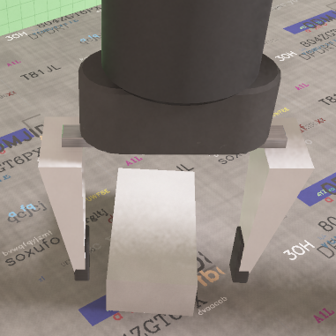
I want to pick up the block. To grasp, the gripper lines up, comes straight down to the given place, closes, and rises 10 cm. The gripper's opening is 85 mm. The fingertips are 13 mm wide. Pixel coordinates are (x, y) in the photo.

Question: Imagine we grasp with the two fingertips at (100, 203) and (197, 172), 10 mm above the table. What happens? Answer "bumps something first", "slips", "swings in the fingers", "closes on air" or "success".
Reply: slips
